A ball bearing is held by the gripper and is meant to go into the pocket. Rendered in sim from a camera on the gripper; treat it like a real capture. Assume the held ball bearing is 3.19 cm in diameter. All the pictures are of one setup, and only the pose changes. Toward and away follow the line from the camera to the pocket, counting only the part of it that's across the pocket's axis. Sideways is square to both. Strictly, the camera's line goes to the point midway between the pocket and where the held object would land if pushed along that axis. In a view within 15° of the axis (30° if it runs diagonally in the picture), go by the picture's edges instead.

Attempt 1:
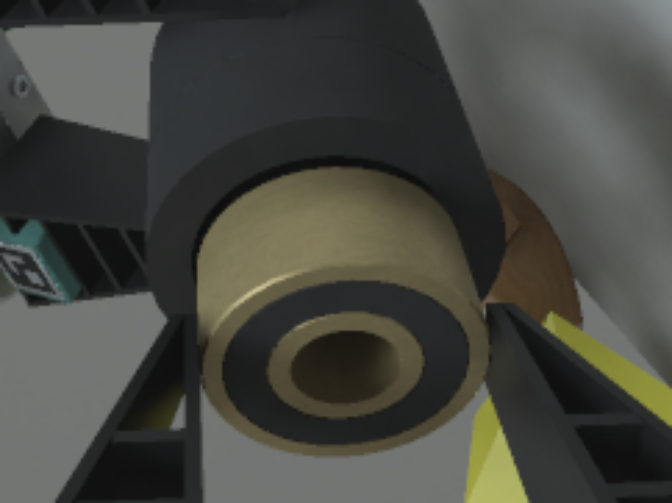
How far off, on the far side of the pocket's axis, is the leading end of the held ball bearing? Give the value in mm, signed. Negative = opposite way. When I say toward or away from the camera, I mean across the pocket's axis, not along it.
-0.2
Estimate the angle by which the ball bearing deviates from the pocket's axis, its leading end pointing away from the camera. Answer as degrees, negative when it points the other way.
0
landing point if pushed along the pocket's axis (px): [326, 257]

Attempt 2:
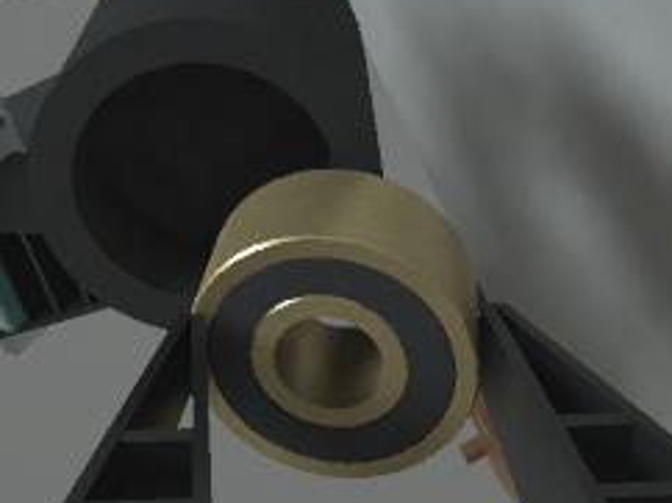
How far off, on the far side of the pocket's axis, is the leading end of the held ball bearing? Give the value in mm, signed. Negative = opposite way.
10.4
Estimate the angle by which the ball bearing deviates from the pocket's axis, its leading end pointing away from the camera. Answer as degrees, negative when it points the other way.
-1
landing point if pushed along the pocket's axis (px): [340, 268]

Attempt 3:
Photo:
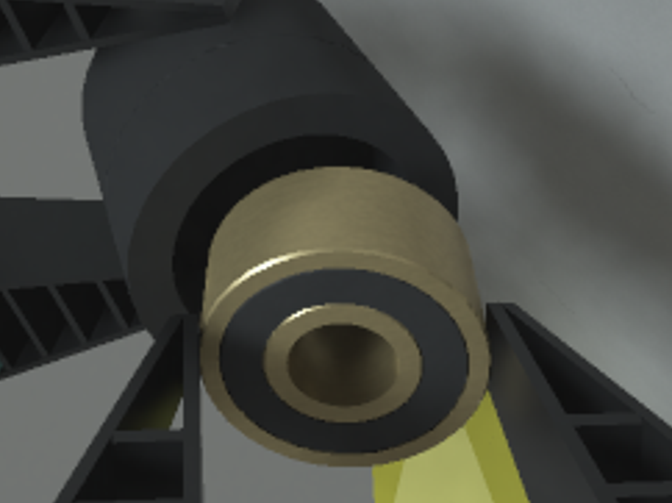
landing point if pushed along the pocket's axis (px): [318, 240]

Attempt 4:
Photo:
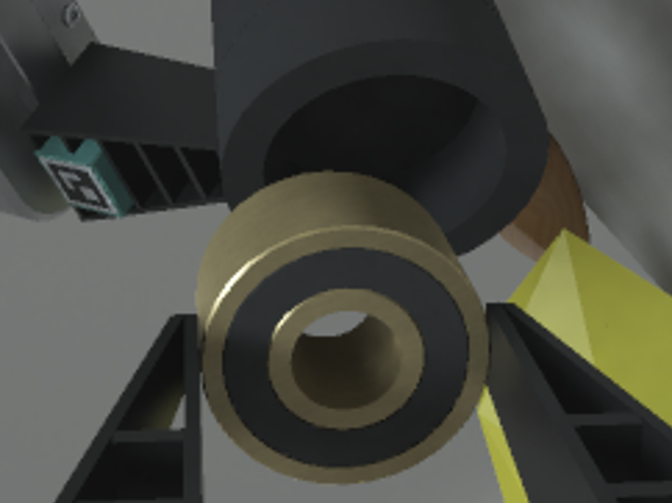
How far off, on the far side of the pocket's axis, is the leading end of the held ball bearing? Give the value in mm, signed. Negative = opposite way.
0.4
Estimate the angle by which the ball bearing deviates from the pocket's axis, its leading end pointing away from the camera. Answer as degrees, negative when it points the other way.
21
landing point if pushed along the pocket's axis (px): [309, 184]

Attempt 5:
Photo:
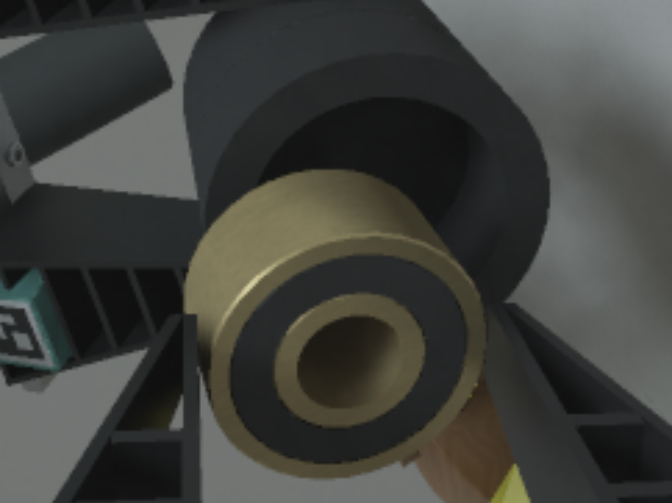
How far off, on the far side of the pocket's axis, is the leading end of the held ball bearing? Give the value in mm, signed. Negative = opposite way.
2.3
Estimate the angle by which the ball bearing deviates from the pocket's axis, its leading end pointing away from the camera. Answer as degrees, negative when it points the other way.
-2
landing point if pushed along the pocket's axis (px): [304, 261]

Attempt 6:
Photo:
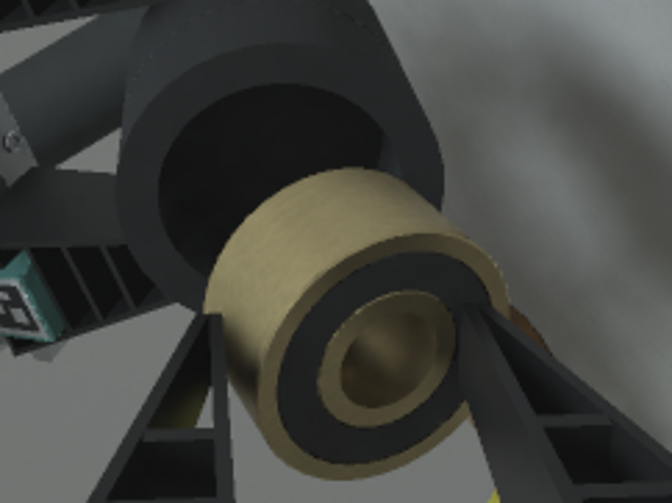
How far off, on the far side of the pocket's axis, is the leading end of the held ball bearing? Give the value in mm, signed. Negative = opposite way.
4.5
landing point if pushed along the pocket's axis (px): [311, 218]

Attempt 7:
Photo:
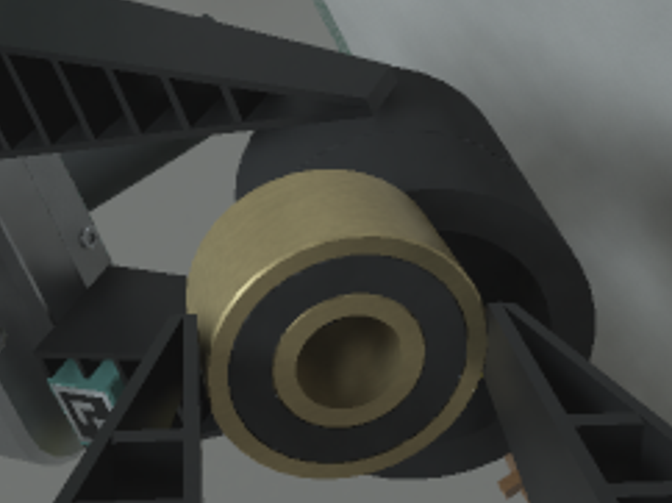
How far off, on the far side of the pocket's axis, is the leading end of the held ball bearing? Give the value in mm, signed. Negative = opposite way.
-13.9
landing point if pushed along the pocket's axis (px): [312, 273]
